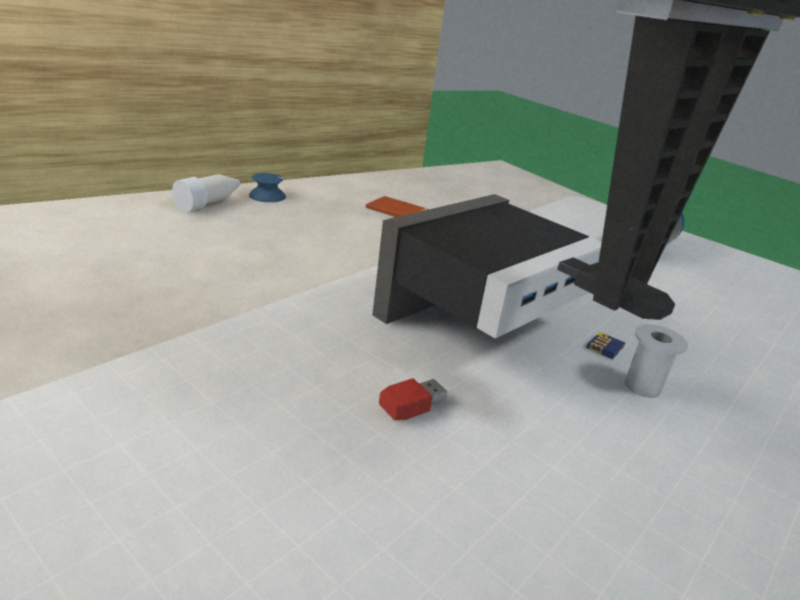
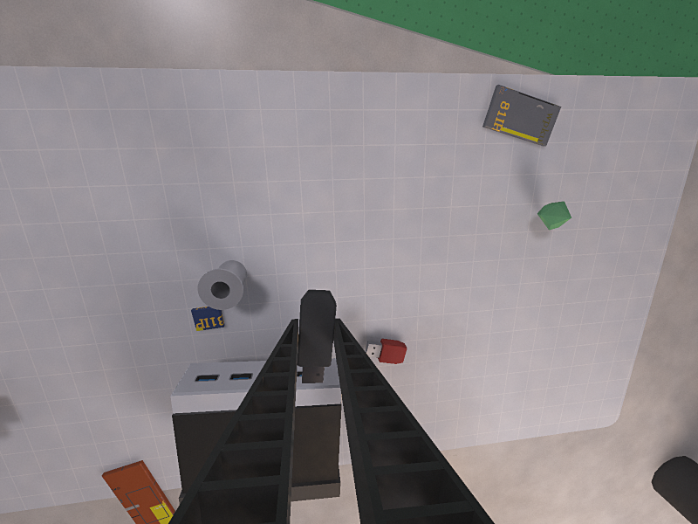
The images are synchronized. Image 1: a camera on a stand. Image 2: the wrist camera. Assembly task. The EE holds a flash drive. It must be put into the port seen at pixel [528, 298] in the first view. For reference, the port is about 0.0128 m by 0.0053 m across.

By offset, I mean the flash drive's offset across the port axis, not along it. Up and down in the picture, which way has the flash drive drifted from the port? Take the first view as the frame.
Up
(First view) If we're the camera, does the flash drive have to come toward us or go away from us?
away from us
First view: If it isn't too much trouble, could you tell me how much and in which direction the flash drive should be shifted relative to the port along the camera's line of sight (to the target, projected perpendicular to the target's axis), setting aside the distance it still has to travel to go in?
15.6 mm away from the camera
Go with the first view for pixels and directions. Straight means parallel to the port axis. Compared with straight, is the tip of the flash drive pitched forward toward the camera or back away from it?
The tip is pitched back away from the camera.
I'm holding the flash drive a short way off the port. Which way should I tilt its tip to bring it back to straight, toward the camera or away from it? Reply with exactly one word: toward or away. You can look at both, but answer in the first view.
toward
